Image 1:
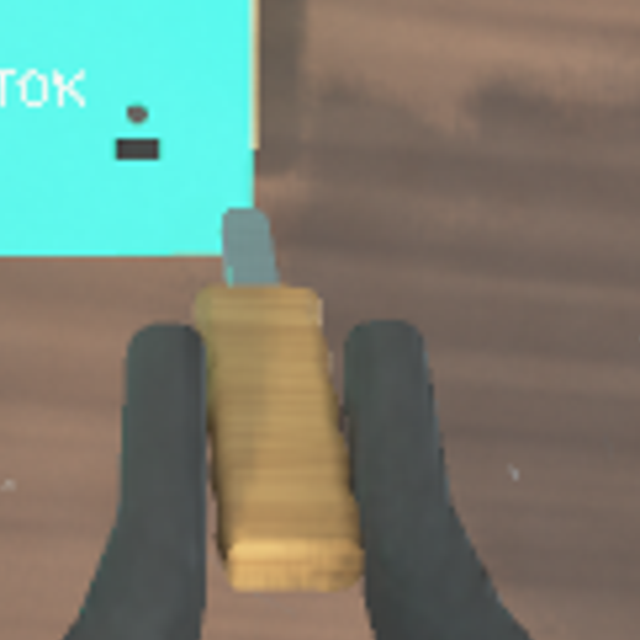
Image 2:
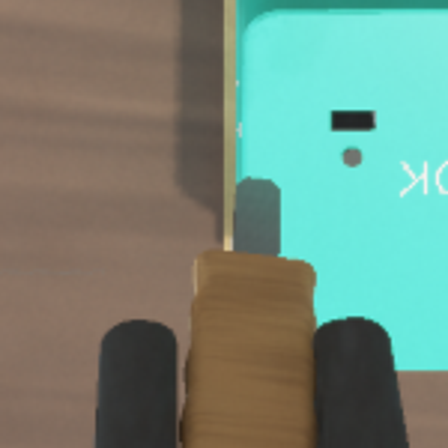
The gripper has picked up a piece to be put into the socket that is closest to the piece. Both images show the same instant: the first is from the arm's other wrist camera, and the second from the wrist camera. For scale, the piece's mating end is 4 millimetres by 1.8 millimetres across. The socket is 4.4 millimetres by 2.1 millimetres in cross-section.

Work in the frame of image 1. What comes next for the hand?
Tilt the piece's rear end 4 deg to the left, pivoting on its tip. Twist it 6 deg anticlockwise, as seen from its rear end. Shift the piece 9.5 mm to the left. Then push it straight in.
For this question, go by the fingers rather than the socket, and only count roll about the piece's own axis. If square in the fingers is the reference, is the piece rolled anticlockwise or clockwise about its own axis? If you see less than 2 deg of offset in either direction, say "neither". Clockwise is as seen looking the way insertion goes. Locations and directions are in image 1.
clockwise
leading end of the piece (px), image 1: x=241, y=211
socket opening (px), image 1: x=137, y=149
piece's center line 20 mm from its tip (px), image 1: x=265, y=370
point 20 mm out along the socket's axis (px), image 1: x=130, y=293
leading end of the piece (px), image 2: x=258, y=182
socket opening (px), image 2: x=353, y=120
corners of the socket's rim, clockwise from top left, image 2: x=330, y=111, x=376, y=110, x=375, y=130, x=329, y=130
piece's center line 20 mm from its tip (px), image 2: x=252, y=335
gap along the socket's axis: 9.5 mm
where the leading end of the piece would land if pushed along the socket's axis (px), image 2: x=253, y=122
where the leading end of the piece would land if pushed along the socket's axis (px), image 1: x=239, y=148
